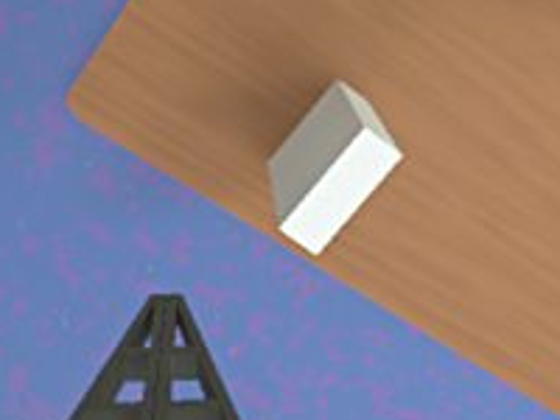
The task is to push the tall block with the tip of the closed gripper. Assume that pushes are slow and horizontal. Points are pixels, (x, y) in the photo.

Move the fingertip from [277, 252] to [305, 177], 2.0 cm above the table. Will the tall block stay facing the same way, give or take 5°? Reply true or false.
true
